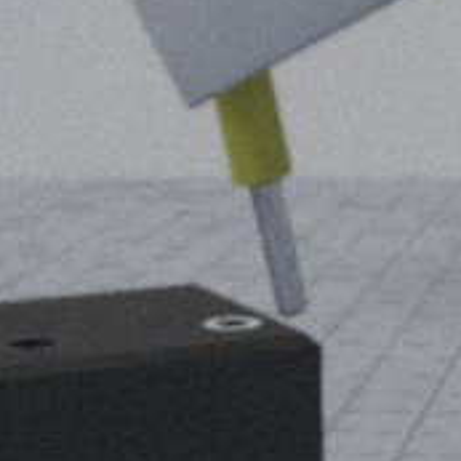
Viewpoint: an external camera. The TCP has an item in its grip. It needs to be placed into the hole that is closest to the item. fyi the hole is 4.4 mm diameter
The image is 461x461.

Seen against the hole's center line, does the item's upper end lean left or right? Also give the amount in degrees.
left, 11 degrees
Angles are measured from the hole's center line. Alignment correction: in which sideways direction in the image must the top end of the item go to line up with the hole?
Right
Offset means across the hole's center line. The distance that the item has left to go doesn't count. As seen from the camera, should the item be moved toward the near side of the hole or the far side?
far
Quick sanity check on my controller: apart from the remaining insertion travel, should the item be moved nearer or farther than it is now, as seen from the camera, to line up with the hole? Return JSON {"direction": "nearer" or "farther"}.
{"direction": "farther"}
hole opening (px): [232, 323]
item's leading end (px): [293, 313]
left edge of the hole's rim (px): [215, 323]
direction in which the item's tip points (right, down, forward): [0.23, 0.93, 0.29]
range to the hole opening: 28.5 cm
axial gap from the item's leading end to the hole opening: 2.0 mm
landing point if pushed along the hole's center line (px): [294, 328]
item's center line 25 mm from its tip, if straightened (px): [290, 117]
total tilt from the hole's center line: 12 degrees
